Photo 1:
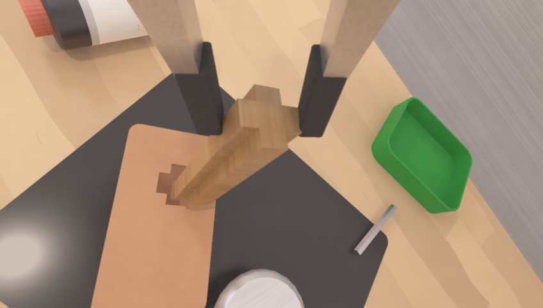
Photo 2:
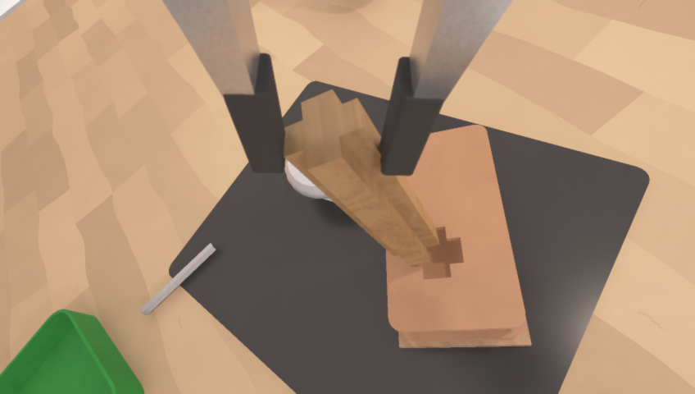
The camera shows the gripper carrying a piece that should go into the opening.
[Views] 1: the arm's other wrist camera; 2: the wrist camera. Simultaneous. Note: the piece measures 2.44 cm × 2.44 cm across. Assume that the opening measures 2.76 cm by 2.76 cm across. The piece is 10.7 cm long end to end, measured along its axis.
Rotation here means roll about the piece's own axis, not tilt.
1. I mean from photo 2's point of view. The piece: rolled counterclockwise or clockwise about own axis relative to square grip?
Counterclockwise

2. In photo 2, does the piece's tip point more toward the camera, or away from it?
Away

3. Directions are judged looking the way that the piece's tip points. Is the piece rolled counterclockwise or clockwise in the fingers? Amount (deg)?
Counterclockwise, 7.9°
